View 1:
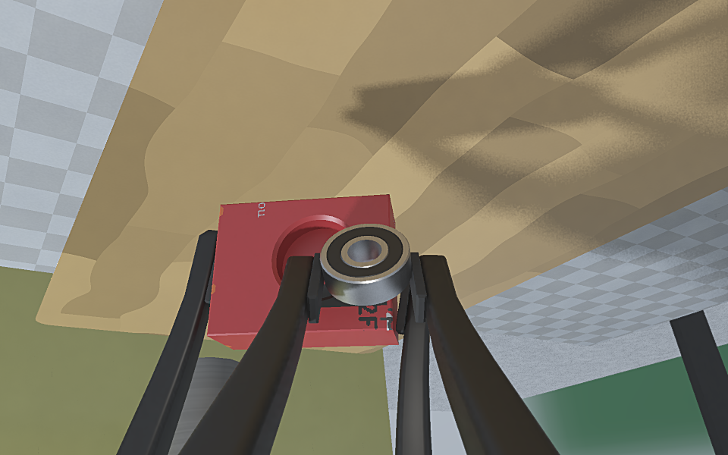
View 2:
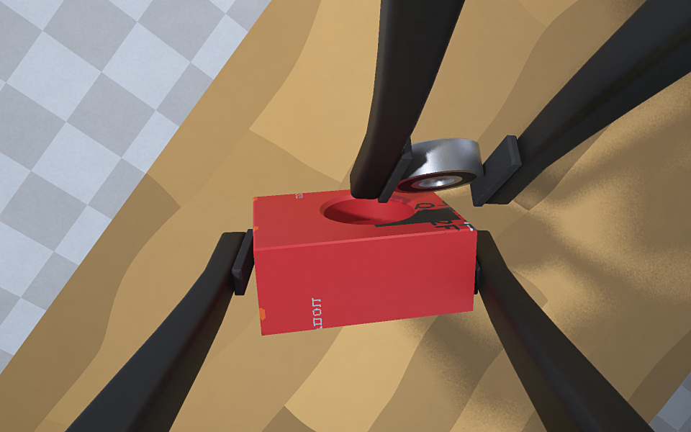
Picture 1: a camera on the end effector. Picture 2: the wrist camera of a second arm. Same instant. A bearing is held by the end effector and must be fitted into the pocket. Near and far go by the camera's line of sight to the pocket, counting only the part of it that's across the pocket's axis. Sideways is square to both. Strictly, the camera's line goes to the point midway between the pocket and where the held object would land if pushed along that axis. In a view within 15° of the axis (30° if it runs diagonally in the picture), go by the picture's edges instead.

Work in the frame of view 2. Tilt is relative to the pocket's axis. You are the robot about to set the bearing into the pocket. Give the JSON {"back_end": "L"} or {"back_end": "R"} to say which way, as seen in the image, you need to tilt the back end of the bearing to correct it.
{"back_end": "R"}

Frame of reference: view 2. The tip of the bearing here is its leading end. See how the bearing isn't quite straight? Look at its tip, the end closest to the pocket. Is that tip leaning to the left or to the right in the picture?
Right

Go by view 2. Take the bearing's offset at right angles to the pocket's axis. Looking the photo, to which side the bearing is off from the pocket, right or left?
Right

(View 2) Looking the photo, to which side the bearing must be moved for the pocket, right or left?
Left

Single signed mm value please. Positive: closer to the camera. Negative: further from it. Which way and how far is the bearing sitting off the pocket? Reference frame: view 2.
3

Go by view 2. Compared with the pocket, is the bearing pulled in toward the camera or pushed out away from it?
Pulled in

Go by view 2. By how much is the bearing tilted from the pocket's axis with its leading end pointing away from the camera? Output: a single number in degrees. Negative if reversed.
-28

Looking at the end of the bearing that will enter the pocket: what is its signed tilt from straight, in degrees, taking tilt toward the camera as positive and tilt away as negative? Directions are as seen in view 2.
28°
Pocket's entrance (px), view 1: (316, 256)
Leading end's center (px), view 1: (367, 273)
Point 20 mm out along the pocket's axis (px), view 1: (296, 225)
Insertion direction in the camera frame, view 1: [0.13, 0.38, 0.92]
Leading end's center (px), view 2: (436, 182)
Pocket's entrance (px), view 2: (368, 207)
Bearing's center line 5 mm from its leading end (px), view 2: (433, 159)
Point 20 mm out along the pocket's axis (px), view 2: (367, 117)
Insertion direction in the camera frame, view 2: [0.03, 0.94, 0.33]
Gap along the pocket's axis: 7 mm
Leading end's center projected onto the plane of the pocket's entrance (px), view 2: (435, 212)
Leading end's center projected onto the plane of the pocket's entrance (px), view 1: (371, 282)

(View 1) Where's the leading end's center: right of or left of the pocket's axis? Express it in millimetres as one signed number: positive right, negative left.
9

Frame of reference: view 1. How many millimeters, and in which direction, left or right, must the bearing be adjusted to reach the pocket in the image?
9 mm, left

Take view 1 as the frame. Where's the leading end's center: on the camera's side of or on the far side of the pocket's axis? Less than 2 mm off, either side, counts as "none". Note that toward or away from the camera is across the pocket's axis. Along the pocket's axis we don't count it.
Camera's side

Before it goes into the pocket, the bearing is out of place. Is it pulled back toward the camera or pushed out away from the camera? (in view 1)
Pulled back
